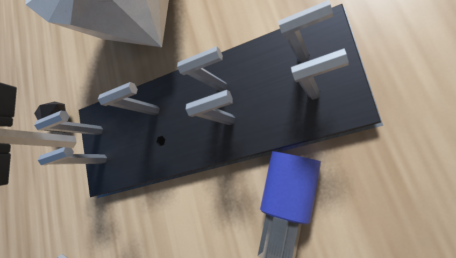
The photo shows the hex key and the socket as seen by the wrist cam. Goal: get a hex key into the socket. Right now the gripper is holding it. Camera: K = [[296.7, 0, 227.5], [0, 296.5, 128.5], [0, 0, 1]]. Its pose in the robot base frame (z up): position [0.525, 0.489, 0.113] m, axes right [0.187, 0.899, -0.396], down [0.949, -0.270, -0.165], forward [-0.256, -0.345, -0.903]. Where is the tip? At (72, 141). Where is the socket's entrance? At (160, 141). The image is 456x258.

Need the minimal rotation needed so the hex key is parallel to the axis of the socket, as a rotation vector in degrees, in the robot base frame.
[-2, 2, 0]
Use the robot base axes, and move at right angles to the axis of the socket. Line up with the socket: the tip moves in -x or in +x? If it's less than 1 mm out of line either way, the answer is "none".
none
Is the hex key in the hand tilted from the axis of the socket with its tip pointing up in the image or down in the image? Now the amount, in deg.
Down, 1 degree
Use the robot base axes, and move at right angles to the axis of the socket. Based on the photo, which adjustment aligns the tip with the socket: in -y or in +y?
+y
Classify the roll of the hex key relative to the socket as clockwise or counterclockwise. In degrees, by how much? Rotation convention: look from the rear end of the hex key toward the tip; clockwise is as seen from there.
Unclear from this view: probably between 38 degrees clockwise and 10 degrees clockwise. I'd look again from closer, or from another side.
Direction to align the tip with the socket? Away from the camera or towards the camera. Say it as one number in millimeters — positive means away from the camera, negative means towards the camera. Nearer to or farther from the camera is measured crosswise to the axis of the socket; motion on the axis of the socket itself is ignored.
-7.2
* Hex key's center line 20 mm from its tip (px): (5, 136)
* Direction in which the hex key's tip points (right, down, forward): [0.42, 0.11, 0.90]
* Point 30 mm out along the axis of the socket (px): (109, 136)
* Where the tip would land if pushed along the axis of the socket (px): (146, 146)
